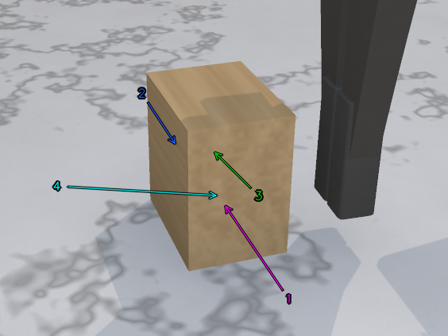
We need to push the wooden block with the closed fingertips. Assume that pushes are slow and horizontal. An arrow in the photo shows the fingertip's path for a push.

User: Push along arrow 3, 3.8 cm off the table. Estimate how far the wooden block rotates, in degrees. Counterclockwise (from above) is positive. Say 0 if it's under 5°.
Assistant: -8
